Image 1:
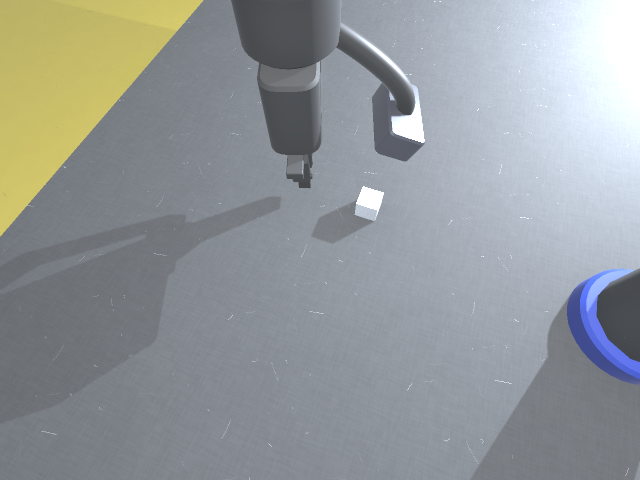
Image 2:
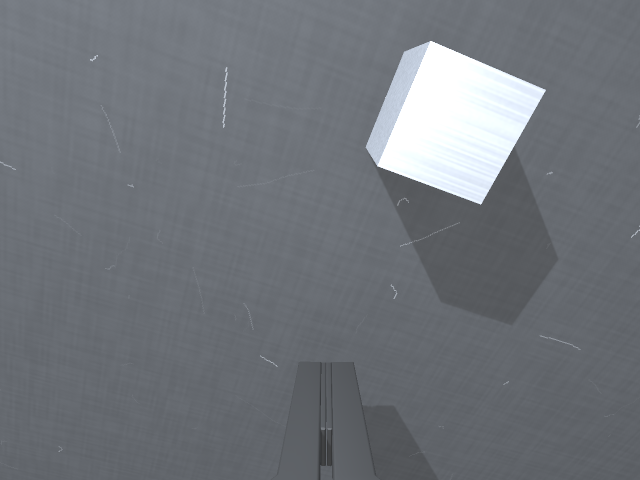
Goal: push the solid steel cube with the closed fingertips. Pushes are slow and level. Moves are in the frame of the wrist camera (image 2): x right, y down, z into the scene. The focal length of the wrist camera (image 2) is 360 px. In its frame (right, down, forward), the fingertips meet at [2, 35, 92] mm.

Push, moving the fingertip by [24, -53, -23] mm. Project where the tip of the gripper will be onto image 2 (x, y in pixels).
[457, 149]

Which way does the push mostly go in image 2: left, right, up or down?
up

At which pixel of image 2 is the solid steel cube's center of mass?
[440, 123]

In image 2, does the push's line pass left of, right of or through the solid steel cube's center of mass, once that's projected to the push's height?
Right of it

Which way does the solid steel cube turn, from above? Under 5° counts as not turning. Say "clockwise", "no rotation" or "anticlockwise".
anticlockwise
